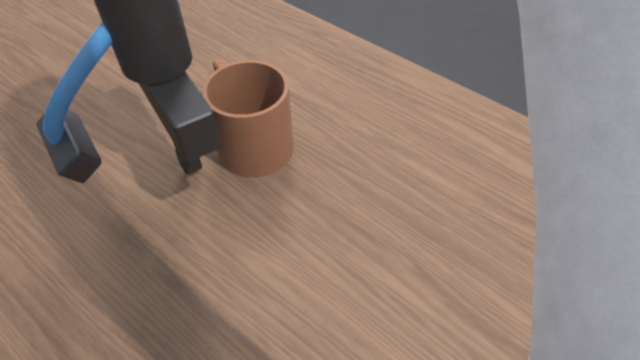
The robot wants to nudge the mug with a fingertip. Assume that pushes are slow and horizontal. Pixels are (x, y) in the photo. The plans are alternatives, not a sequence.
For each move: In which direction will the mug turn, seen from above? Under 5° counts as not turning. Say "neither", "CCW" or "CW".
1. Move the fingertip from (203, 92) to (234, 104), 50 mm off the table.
neither
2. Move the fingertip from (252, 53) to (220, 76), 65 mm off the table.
CCW
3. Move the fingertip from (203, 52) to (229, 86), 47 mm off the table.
neither
